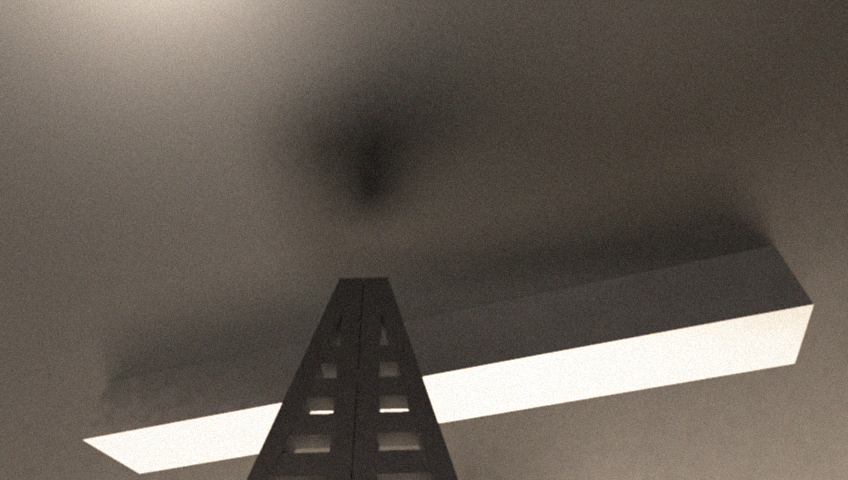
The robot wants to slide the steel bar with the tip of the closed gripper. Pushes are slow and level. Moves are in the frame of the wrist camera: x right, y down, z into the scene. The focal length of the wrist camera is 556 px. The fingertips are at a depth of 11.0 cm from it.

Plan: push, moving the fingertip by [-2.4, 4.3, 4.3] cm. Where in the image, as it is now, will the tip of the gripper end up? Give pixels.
[292, 428]

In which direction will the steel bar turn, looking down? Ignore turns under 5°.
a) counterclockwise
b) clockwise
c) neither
a
